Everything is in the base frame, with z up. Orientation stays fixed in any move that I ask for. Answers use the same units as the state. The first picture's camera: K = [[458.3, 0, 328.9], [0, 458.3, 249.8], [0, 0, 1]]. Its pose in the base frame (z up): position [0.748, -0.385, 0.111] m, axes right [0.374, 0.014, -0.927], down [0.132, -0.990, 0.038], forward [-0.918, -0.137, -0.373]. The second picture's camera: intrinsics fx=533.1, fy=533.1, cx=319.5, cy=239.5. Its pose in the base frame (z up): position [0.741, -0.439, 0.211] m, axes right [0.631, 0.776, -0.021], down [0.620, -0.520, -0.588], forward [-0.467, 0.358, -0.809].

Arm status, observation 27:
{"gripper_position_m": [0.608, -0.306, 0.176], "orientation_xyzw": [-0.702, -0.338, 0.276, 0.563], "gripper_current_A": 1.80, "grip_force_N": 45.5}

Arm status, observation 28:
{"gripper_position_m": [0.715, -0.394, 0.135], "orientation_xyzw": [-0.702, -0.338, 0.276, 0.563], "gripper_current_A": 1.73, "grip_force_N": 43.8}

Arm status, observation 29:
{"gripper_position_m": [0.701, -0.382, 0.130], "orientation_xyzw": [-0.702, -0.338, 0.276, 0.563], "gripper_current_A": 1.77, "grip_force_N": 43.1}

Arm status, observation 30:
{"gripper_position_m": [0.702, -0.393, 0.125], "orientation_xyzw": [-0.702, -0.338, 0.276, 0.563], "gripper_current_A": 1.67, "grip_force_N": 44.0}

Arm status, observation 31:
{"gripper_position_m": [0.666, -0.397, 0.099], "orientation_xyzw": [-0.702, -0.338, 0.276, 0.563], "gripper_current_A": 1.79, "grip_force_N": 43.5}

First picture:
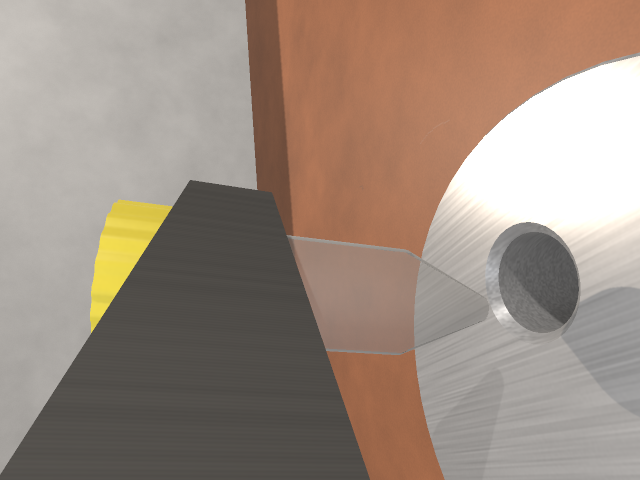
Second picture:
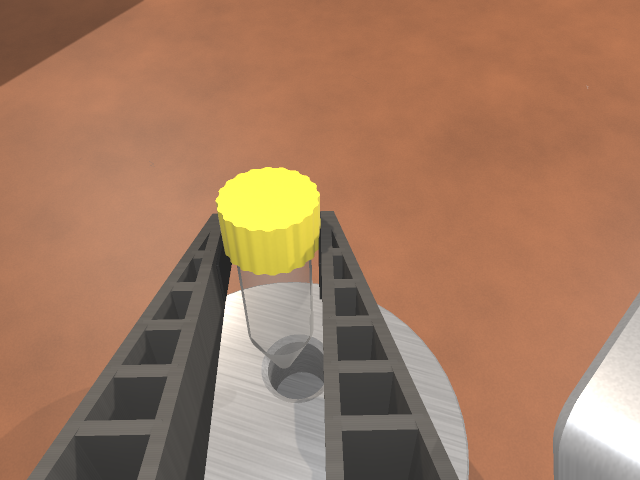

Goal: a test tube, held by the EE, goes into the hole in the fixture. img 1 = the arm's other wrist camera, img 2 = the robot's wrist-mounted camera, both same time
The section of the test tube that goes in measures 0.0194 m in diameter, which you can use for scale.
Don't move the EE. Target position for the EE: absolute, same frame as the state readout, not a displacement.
[0.666, -0.397, 0.099]

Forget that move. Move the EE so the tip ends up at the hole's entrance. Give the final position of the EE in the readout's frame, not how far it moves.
[0.666, -0.393, 0.088]
